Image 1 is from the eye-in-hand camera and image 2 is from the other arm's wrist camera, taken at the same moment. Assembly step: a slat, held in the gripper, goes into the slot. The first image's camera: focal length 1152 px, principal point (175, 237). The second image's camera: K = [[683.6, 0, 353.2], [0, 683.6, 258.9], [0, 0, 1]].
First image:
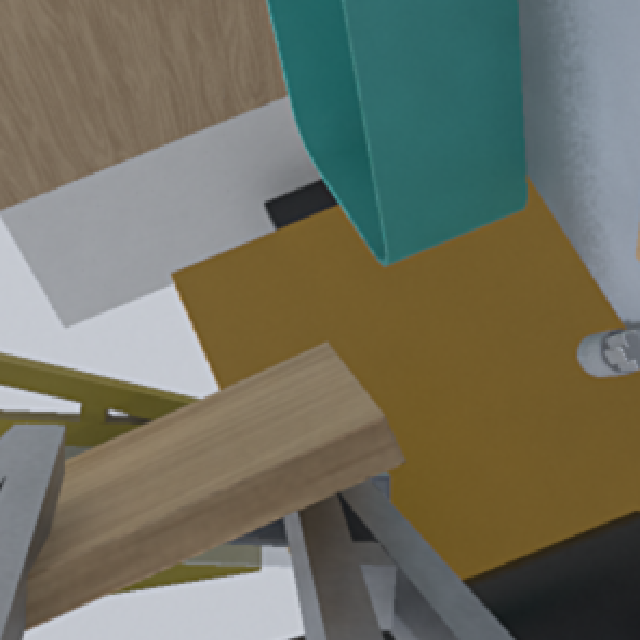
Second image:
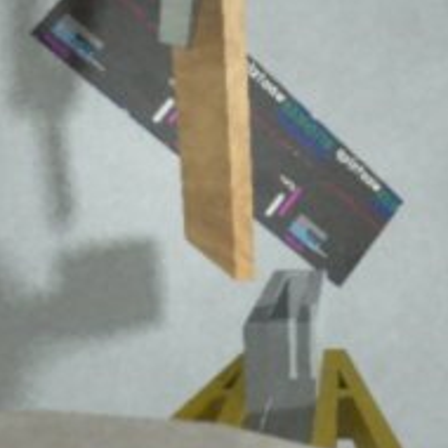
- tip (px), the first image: (196, 416)
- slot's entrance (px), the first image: (213, 518)
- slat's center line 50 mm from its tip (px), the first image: (164, 506)
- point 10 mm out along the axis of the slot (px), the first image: (216, 538)
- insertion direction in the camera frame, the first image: [0.00, 0.01, 1.00]
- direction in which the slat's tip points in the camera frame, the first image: [0.07, 0.01, 1.00]
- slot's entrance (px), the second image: (291, 292)
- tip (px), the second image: (216, 257)
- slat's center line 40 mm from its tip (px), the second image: (204, 42)
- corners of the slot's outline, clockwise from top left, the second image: (288, 272), (309, 272), (295, 317), (267, 317)
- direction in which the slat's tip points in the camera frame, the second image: [0.00, 0.97, 0.25]
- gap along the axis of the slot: 8 mm
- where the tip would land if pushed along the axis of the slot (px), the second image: (217, 295)
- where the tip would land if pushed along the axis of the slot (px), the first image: (195, 407)
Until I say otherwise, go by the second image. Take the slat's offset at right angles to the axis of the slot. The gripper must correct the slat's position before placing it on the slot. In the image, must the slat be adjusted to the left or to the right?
To the right
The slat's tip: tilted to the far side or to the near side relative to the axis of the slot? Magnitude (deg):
far side, 3.7 degrees
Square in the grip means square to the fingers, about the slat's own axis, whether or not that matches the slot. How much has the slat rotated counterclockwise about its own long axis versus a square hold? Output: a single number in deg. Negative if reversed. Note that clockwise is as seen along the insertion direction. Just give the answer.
26.8
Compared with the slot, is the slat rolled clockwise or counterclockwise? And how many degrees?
counterclockwise, 26.9 degrees
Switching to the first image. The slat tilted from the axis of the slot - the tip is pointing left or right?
right
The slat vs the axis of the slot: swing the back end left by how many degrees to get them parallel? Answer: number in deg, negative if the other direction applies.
-3.8
